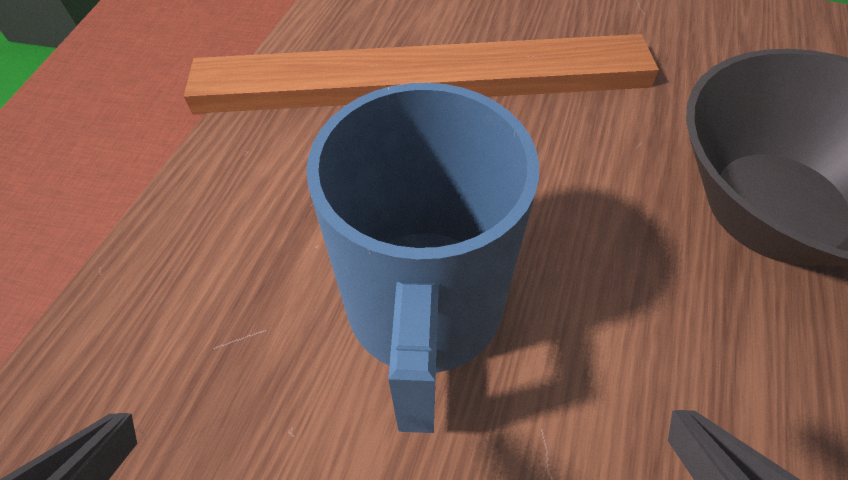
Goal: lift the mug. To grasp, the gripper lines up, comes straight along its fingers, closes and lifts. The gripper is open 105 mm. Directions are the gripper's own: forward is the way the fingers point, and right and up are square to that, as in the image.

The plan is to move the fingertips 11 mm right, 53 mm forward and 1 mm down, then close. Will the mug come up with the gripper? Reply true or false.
true

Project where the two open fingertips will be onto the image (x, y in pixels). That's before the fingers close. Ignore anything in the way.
(267, 317) and (625, 315)

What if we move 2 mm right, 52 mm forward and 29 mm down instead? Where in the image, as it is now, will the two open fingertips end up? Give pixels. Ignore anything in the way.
(246, 404) and (589, 403)

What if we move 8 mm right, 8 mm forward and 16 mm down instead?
(201, 469) and (681, 466)

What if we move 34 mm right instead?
(308, 429) and (846, 426)

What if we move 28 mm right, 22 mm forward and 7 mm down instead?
(304, 394) and (743, 392)

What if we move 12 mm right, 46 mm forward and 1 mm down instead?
(265, 328) and (640, 325)
